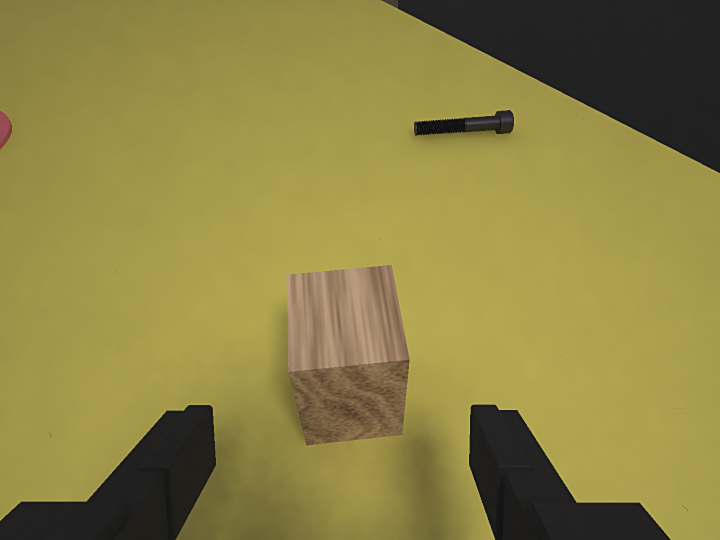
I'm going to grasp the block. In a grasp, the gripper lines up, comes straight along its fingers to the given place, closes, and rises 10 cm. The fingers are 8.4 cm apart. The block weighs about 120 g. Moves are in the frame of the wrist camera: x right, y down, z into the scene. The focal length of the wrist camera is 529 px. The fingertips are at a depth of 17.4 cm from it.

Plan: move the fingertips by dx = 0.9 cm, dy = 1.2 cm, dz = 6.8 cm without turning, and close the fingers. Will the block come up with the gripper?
No.

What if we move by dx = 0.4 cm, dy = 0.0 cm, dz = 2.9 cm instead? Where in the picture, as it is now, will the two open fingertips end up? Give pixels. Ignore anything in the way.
(245, 412) and (463, 411)

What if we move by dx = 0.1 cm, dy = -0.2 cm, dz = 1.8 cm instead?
(231, 415) and (462, 415)
